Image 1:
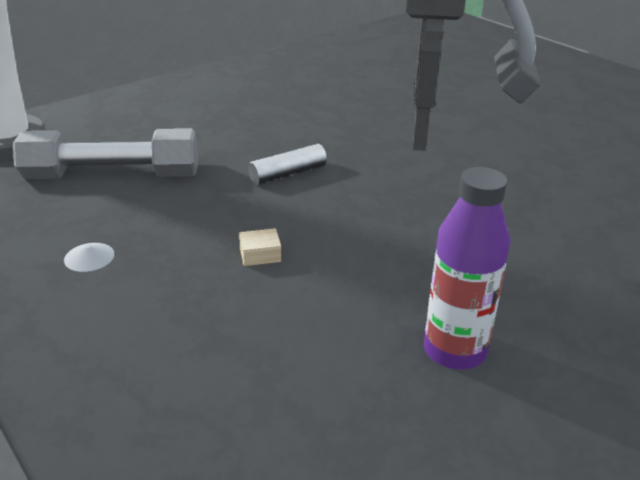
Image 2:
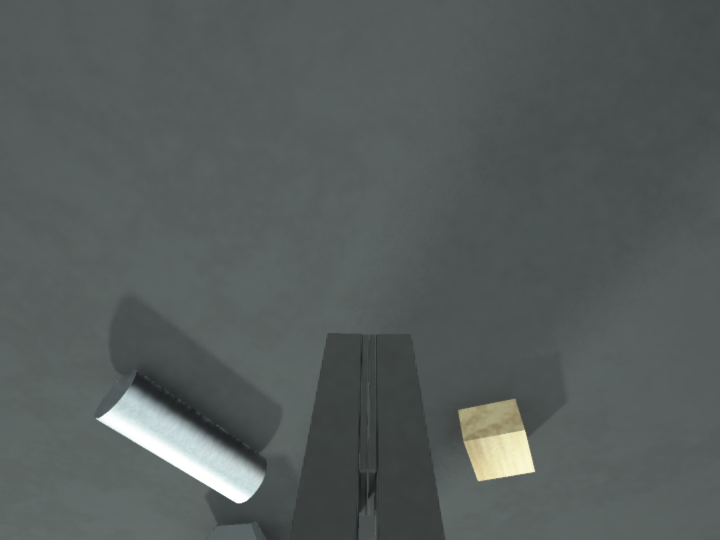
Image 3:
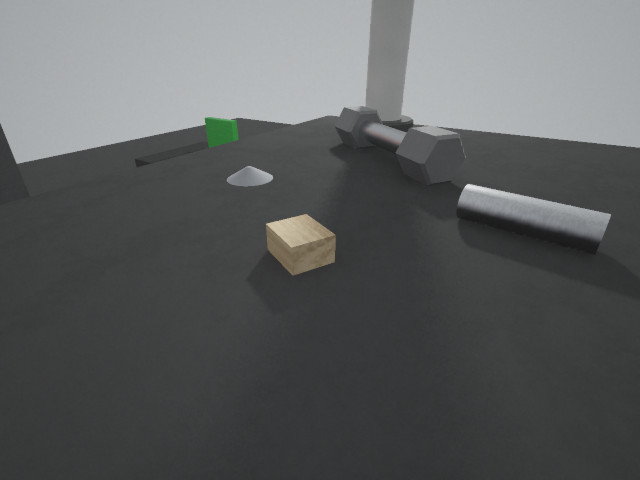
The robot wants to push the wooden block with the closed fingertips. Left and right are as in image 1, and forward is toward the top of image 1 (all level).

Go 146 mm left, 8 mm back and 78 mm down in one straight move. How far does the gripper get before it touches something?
All the way
